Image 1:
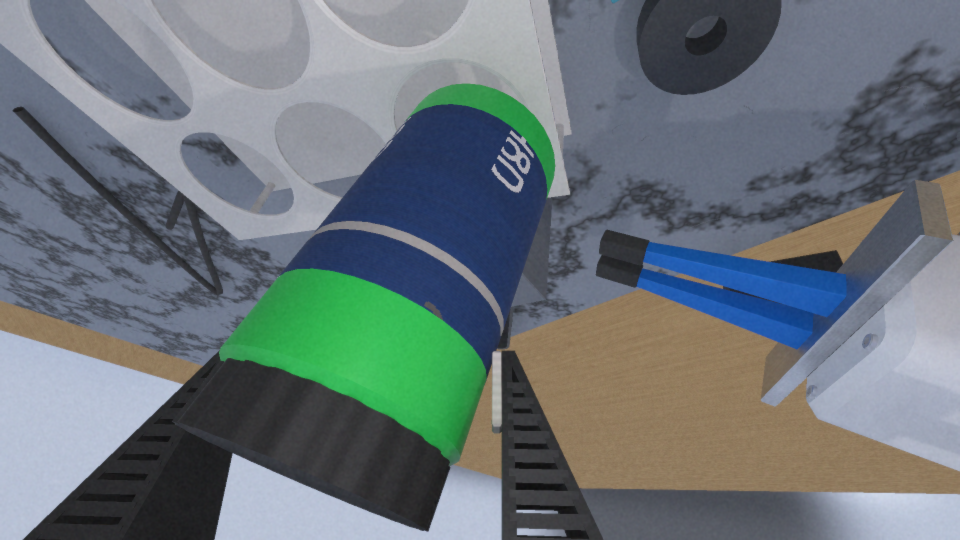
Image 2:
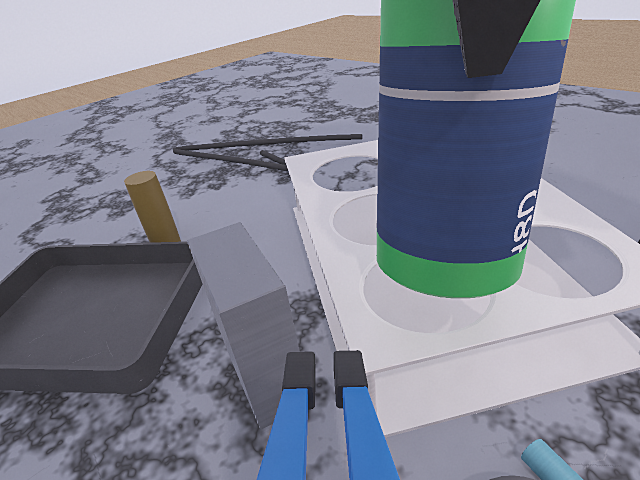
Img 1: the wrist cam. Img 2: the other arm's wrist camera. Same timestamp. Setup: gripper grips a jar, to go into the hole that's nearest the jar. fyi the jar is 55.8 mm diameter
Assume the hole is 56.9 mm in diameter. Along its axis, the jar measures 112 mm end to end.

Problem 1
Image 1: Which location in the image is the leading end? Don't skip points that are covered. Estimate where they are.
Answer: (480, 157)
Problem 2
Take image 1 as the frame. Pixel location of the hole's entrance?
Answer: (460, 132)
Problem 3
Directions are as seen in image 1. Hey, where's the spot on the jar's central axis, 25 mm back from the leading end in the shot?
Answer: (456, 200)
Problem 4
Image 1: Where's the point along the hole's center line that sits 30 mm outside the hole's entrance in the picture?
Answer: (446, 181)
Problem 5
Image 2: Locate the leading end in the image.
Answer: (445, 262)
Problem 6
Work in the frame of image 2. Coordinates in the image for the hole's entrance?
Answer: (425, 284)
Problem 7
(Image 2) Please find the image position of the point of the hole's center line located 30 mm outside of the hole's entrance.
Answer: (427, 230)
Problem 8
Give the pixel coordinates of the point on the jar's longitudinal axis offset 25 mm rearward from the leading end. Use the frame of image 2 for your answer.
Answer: (451, 204)
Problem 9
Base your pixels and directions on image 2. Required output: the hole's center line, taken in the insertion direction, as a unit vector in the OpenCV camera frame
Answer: [0.11, 0.81, 0.58]
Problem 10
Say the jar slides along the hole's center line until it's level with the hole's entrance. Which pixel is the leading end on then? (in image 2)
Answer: (442, 302)
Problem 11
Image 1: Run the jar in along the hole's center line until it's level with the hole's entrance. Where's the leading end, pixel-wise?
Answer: (488, 121)
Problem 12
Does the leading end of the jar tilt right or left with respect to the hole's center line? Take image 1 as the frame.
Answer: right
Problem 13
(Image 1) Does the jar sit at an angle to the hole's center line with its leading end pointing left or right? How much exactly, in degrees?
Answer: 10 deg right
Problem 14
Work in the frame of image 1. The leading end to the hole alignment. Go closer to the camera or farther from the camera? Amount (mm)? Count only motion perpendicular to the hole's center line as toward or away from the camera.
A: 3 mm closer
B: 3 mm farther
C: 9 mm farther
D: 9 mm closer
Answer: C
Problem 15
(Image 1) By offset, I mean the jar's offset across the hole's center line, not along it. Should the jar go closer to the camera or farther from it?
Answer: Farther
